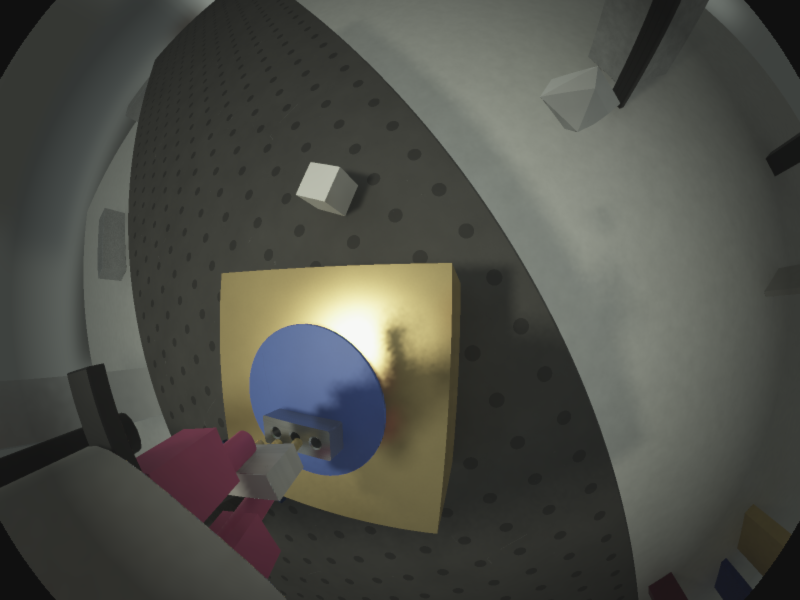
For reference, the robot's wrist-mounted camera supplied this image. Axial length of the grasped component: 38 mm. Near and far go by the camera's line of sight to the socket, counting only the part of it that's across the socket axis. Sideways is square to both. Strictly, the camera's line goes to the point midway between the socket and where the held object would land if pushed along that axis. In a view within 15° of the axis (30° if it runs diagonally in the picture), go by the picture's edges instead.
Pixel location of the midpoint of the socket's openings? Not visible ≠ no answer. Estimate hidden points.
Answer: [294, 437]
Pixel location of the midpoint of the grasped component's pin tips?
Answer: [278, 442]
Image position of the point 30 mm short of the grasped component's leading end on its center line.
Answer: [247, 474]
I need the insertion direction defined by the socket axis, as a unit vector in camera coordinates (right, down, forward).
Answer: [0.25, 0.05, 0.97]
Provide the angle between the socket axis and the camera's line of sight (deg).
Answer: 44°
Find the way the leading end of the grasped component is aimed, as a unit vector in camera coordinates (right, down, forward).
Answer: [0.10, -0.05, 0.99]
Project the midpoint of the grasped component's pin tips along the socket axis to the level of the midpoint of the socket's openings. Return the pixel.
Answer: [281, 441]
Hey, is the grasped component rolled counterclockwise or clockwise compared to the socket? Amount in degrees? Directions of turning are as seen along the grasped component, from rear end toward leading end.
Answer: counterclockwise, 14°
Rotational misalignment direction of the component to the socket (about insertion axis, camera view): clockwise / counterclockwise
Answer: counterclockwise
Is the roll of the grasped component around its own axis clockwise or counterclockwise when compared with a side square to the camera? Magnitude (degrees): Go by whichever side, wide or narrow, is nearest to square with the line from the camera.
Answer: clockwise, 33°
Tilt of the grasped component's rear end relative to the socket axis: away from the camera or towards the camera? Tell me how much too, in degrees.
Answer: towards, 4°
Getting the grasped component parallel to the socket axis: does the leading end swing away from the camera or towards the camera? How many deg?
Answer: towards, 4°
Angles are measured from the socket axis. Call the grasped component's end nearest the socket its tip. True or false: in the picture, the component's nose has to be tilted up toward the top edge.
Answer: False
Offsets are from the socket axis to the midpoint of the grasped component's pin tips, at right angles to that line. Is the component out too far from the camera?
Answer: Yes
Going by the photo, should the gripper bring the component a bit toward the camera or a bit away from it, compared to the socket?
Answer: A bit toward the camera, 9.8 mm.
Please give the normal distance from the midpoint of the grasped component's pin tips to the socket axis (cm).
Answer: 1.00 cm
